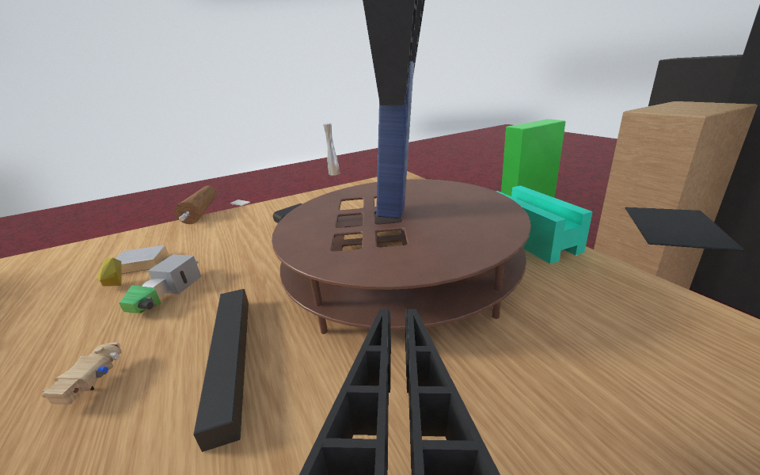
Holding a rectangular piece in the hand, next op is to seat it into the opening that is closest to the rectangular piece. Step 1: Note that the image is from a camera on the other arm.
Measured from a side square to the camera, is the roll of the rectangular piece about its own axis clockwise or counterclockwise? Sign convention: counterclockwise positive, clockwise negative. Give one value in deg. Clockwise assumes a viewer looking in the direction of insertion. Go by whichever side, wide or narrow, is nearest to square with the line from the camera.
-7.6

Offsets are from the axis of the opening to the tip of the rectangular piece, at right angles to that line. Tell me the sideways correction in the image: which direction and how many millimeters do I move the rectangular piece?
Left, 2.5 mm

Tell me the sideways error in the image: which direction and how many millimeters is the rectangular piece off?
Right, 2.5 mm

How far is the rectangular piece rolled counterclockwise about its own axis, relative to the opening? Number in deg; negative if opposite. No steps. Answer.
-12.2

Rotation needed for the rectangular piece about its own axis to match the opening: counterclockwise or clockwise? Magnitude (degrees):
Counterclockwise, 12.2°

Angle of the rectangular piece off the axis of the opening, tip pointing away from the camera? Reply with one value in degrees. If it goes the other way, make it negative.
1.0

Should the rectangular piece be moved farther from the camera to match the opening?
No

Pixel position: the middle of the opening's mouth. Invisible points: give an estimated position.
[388, 216]

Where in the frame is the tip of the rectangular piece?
[390, 211]

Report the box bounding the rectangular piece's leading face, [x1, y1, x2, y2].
[377, 205, 403, 218]

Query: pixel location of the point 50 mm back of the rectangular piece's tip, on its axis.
[393, 152]

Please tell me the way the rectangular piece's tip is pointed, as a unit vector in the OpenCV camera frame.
[-0.03, 0.89, 0.46]

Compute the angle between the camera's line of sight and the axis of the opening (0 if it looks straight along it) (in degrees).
67.3°

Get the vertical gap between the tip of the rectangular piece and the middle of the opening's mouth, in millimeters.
1.7 mm

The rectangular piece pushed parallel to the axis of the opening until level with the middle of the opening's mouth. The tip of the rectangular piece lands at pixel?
[390, 213]

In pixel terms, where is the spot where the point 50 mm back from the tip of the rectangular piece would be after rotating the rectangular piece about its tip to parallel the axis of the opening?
[386, 152]
